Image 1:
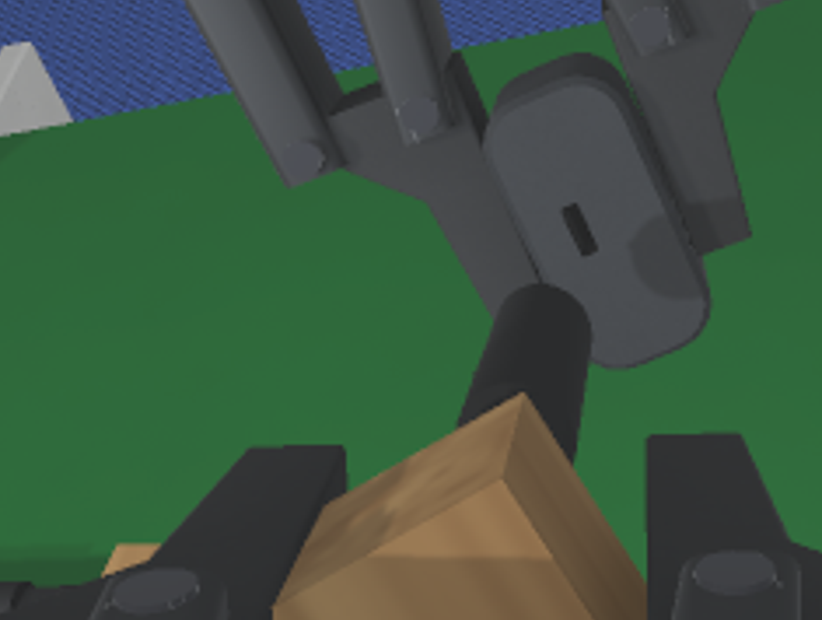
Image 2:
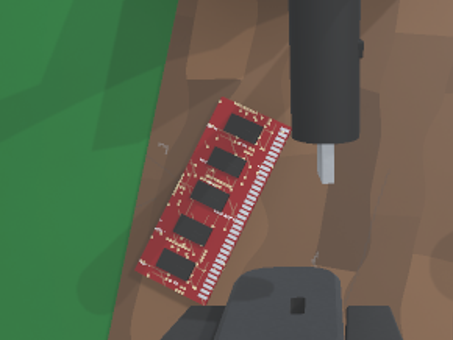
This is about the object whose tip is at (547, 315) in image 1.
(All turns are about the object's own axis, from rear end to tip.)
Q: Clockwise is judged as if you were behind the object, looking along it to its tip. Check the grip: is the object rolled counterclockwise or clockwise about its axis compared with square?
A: Counterclockwise

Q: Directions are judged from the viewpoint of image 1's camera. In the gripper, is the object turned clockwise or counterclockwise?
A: Counterclockwise

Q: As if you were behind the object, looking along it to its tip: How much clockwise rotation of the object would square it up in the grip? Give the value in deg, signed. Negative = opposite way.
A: 29

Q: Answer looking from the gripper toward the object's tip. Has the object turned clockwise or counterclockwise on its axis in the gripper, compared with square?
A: Counterclockwise
